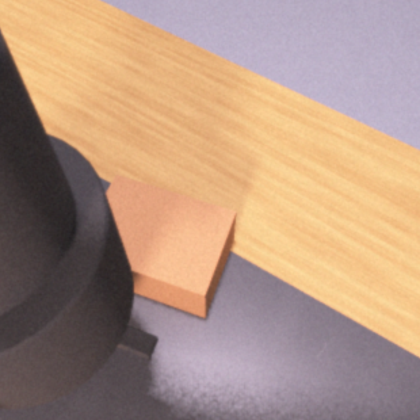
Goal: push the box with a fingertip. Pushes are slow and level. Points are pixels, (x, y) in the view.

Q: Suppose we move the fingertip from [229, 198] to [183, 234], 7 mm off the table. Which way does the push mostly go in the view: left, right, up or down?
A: left

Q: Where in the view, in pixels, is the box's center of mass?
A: [160, 244]

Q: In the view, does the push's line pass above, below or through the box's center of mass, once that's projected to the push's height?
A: Through it

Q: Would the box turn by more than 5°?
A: No.
